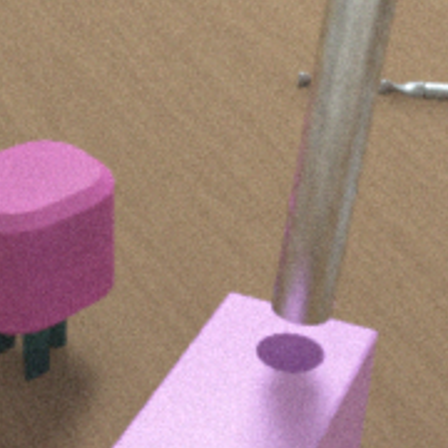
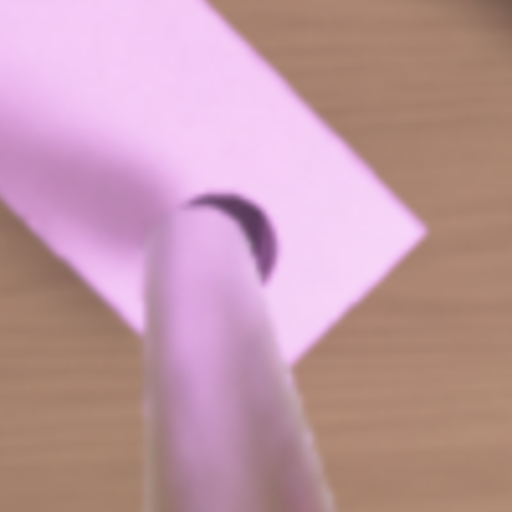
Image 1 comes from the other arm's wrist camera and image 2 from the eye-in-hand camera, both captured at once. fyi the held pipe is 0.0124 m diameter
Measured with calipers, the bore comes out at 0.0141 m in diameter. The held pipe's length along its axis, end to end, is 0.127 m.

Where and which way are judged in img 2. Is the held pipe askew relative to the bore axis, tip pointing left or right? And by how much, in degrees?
0°
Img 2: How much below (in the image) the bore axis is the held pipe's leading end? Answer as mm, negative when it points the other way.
-0.6
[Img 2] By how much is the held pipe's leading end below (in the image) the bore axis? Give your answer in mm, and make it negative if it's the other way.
-0.6
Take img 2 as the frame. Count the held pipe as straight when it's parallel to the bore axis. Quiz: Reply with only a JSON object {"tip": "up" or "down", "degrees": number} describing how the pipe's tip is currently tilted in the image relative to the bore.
{"tip": "up", "degrees": 4}
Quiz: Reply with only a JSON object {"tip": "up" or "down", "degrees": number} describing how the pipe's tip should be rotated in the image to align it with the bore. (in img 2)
{"tip": "down", "degrees": 4}
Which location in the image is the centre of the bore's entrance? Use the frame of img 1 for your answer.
x=290, y=352
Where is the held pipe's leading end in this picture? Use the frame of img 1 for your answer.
x=302, y=309
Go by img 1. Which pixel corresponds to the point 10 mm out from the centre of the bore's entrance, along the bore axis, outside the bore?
x=295, y=311
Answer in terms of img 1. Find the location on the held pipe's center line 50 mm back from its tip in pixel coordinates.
x=347, y=72
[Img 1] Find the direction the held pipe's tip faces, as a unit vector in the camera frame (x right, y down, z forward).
[-0.20, 0.86, 0.48]
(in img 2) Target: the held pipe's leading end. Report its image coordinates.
x=196, y=260
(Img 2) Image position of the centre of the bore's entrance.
x=220, y=249
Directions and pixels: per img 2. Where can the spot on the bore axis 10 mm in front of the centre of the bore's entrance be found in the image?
x=225, y=260
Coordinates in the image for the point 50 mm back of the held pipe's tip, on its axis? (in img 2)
x=217, y=385
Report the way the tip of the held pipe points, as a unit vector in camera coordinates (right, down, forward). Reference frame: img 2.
[-0.10, -0.18, 0.98]
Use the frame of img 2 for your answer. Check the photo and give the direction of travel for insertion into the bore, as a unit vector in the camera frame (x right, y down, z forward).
[-0.10, -0.11, 0.99]
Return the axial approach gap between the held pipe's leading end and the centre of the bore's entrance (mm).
12.8 mm
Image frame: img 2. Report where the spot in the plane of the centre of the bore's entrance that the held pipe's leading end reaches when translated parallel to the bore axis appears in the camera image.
x=192, y=244
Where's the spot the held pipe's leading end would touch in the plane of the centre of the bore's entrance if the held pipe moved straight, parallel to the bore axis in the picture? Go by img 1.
x=295, y=362
